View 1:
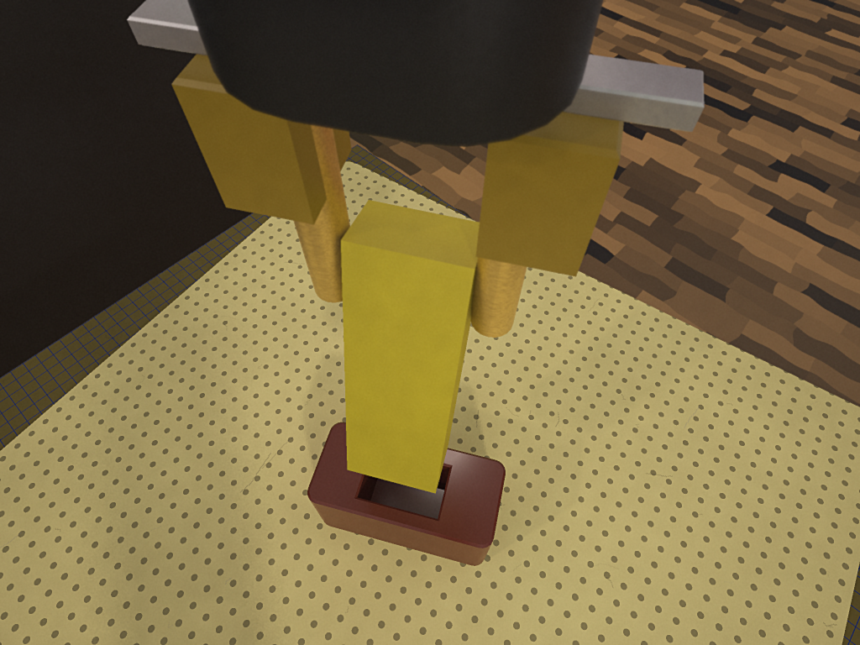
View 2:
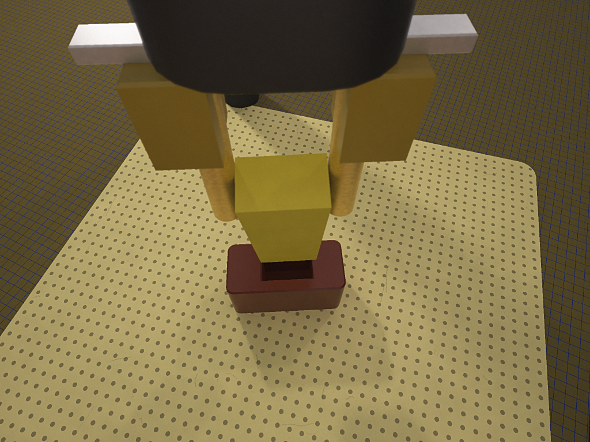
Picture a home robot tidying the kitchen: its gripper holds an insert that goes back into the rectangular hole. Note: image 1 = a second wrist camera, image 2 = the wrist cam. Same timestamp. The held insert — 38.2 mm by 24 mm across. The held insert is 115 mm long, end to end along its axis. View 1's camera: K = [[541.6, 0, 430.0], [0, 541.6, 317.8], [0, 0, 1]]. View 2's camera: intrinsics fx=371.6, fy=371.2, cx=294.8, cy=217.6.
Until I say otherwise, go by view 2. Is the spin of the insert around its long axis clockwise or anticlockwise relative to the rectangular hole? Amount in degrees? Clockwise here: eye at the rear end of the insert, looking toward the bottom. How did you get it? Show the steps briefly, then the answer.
Across its bottom, its midline runs from [260, 245] to [315, 242]
Matched to the rectangular hole, that would run from [260, 245] to [315, 242]
So it's rolled about 0°
=> 0 deg
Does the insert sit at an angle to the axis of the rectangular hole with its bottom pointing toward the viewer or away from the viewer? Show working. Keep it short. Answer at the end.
Bottom at [287, 244]
50 mm back along its center line: [286, 225]
If it were straight, that would be at [286, 204]
The difference has a component of 19.1 px toward the viewer
At about 1.45 px/mm, that's 19.1 / 1.45 = 13.2 mm
Its rear end leans asin(13.2 / 50) = 15° that way, so its bottom points away from the viewer
=> away
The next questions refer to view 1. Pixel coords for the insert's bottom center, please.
[399, 457]
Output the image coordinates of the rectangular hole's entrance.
[404, 481]
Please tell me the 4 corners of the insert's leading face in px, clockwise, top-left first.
[365, 425], [448, 446], [435, 493], [347, 469]
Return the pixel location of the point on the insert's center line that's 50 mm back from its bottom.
[405, 380]
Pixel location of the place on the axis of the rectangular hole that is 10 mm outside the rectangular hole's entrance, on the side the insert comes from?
[403, 475]
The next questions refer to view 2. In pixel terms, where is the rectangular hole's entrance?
[287, 264]
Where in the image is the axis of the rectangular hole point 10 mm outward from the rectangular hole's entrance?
[286, 258]
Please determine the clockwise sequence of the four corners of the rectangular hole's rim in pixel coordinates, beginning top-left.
[261, 250], [311, 248], [313, 277], [261, 280]
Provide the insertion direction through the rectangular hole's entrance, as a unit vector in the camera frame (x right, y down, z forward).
[0.00, 0.53, 0.85]
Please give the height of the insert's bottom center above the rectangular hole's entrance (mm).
32.8 mm
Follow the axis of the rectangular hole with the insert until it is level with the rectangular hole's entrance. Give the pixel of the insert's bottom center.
[288, 264]
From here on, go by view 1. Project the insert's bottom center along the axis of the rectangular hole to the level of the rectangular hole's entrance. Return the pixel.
[402, 480]
